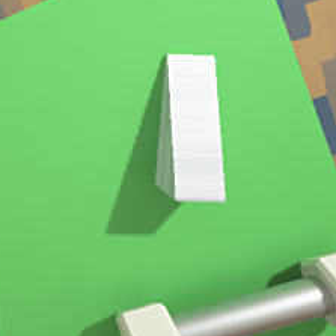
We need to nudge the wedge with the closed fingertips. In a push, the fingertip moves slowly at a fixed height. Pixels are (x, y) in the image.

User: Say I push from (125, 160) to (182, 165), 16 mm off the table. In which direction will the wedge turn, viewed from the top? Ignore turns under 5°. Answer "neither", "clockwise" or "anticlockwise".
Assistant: anticlockwise
